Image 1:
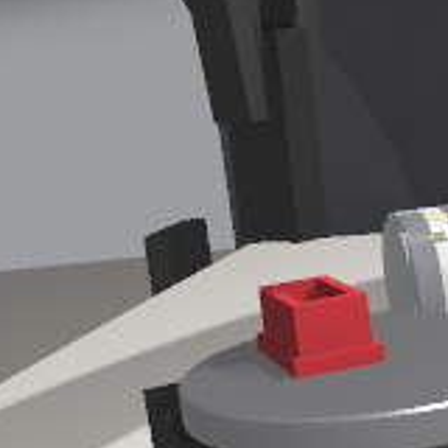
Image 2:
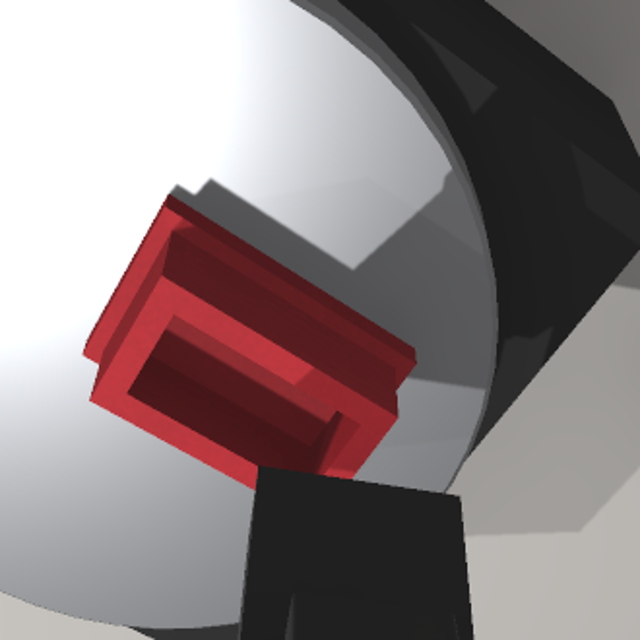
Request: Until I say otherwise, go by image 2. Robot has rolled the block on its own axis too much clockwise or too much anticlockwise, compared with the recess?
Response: anticlockwise
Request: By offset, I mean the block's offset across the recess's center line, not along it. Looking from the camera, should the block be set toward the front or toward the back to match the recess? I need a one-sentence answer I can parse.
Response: It should be set toward the front.
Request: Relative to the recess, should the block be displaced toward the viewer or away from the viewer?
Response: Toward the viewer
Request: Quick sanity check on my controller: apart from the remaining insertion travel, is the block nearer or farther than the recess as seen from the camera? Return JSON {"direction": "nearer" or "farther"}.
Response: {"direction": "farther"}
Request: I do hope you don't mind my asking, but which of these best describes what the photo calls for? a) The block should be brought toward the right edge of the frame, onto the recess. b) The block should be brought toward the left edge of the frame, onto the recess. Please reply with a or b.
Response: b
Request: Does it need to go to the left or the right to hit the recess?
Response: left
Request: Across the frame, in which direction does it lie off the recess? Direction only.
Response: right
